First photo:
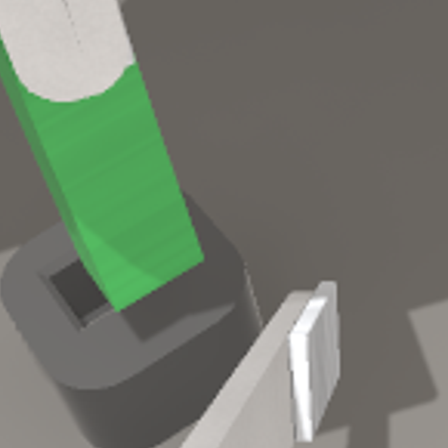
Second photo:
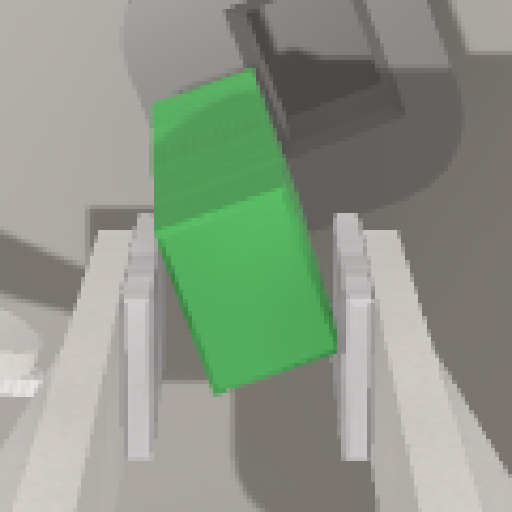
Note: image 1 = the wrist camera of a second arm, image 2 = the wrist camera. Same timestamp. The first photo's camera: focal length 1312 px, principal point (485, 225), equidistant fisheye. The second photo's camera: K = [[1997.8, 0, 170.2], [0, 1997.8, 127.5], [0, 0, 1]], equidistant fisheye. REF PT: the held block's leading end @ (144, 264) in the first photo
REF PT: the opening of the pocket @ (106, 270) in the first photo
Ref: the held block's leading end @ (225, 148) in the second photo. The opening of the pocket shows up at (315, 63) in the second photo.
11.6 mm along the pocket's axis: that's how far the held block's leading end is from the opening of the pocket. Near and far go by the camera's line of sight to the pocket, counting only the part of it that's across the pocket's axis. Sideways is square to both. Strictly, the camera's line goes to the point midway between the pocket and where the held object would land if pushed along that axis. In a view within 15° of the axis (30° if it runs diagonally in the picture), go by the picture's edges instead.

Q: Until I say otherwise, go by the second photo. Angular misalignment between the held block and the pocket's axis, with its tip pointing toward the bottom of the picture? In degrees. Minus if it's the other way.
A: 1

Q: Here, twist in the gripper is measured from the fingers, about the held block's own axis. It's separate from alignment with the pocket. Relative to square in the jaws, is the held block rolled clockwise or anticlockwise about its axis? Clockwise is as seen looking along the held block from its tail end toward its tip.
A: Anticlockwise

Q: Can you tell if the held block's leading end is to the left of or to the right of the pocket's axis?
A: Left

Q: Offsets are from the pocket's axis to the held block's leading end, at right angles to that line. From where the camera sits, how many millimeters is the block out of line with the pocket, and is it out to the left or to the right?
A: 11 mm, to the left

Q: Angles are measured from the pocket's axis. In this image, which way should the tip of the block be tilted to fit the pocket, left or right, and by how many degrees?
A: Right, 3 degrees

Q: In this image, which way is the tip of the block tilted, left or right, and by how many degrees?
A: Left, 3 degrees

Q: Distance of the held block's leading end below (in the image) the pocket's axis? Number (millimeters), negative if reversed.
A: 8

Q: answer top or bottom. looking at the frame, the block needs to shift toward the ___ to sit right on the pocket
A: top
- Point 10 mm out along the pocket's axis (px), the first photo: (90, 233)
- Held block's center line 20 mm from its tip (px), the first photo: (109, 179)
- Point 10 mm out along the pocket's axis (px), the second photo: (318, 79)
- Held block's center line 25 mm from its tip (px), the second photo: (233, 199)
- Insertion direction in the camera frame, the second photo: [0.04, -0.23, 0.97]
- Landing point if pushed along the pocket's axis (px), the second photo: (226, 126)
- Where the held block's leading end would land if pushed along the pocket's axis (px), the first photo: (160, 307)
